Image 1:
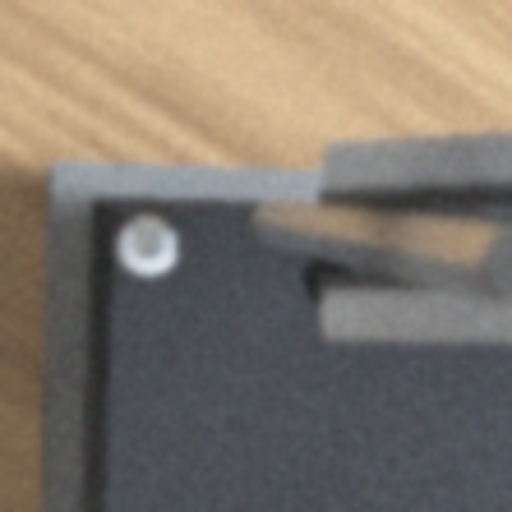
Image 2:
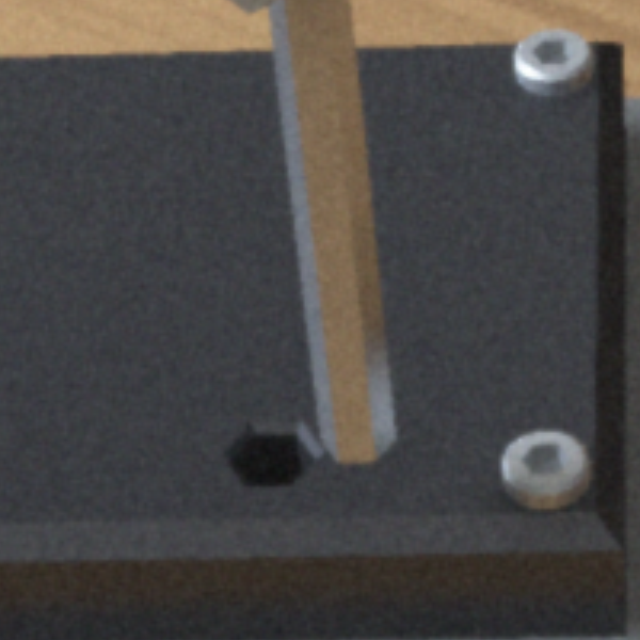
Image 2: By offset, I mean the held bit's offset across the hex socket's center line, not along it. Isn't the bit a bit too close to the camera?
Yes
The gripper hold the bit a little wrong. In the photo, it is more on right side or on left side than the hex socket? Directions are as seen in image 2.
Right side
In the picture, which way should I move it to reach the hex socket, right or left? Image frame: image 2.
left
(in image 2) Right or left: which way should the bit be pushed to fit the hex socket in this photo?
It should be pushed to the left.
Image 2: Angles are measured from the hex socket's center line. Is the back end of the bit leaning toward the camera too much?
No
